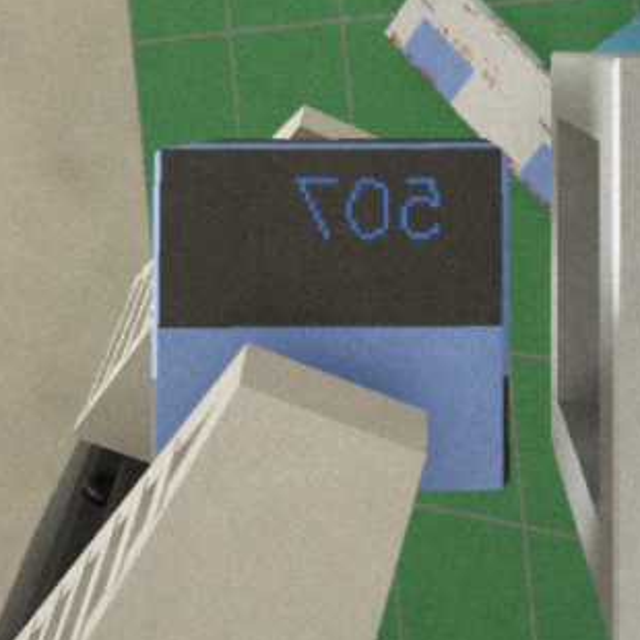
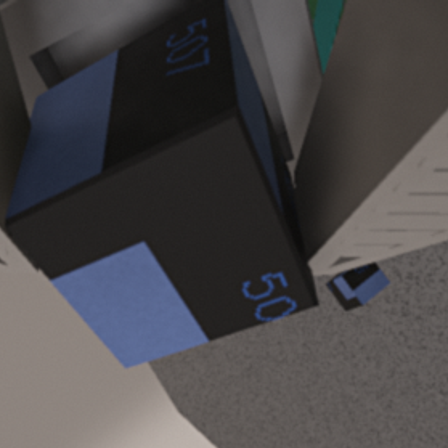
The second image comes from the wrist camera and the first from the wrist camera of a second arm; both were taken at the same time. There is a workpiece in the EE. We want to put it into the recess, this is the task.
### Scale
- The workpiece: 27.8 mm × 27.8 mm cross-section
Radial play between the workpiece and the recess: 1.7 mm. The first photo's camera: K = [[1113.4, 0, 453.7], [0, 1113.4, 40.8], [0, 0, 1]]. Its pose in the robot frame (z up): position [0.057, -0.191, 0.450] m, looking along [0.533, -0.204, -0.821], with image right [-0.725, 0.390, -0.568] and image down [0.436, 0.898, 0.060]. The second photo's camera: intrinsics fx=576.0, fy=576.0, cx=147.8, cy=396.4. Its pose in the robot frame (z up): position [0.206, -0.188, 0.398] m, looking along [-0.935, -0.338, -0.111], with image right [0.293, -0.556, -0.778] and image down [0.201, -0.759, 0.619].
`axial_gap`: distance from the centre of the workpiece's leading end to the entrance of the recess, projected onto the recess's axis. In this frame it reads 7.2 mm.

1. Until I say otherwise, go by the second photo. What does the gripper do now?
Roll the workpiece 3° clockwise, as seen from its tail end. Then guide it straight in.

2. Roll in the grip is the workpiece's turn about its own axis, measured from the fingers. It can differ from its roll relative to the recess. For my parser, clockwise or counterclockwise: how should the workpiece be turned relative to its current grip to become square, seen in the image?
clockwise

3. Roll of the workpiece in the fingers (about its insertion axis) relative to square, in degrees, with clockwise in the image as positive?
-27°
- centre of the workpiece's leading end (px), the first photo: [499, 289]
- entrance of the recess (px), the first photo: [575, 290]
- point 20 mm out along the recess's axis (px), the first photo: [364, 291]
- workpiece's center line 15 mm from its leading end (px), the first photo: [341, 290]
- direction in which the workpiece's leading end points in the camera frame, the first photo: [1.00, 0.00, 0.02]
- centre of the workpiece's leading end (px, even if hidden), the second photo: [170, 136]
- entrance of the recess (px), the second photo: [170, 111]
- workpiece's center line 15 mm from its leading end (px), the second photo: [169, 196]
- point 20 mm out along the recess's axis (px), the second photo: [169, 185]
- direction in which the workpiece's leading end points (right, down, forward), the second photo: [0.03, -0.80, 0.60]
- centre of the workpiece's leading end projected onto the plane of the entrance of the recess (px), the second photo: [170, 111]
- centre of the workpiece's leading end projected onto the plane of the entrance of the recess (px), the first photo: [575, 289]
